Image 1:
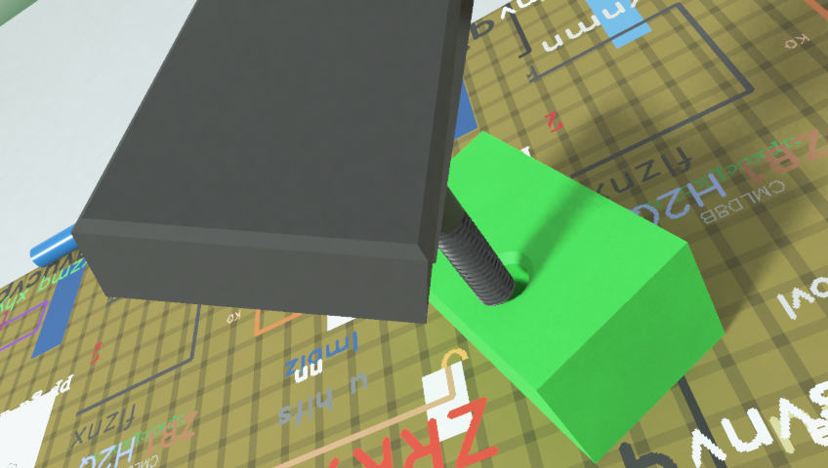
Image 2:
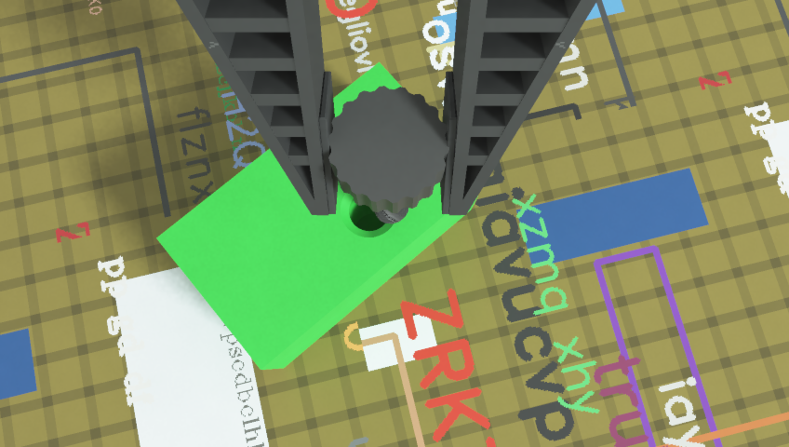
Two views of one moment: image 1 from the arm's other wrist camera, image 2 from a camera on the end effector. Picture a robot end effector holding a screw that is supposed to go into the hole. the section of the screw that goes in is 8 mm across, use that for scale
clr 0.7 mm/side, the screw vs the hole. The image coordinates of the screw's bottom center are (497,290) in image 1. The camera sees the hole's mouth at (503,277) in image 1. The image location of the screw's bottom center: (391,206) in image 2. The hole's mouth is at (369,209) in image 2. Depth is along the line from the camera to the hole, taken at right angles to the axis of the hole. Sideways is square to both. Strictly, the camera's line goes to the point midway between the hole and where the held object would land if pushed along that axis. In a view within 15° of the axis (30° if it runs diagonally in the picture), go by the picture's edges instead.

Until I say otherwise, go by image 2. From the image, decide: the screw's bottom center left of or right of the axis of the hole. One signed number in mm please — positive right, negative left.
5.0
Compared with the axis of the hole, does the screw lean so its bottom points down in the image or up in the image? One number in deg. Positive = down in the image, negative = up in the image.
0
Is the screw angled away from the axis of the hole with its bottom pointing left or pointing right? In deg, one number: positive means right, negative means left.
0
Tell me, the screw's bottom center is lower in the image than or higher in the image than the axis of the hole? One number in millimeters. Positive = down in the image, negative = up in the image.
0.0
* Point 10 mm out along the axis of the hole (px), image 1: (482,248)
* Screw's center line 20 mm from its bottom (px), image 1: (450,227)
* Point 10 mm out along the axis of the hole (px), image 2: (367,199)
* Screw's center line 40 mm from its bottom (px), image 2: (388,154)
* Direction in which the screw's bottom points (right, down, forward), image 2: [0.00, 0.19, 0.98]
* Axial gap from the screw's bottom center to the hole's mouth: 2.7 mm
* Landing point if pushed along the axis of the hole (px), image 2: (391,209)
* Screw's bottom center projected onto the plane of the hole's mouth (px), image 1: (502,297)
